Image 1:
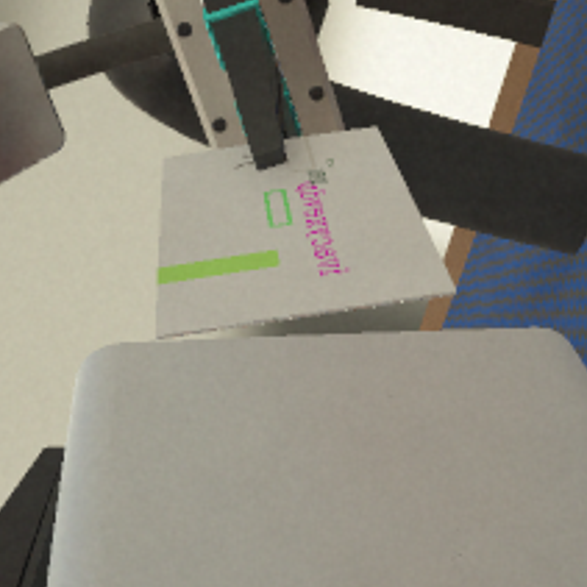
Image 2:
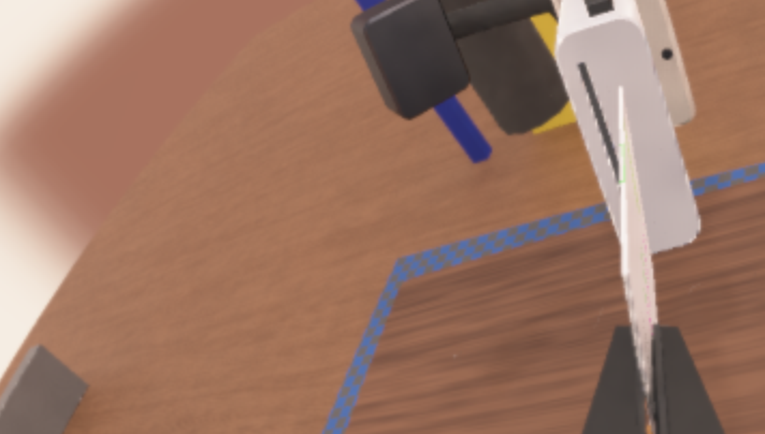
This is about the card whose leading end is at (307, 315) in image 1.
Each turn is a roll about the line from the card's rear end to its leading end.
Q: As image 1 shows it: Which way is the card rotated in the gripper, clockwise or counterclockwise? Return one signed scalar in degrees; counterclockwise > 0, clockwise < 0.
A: -11
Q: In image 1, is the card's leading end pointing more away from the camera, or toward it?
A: toward
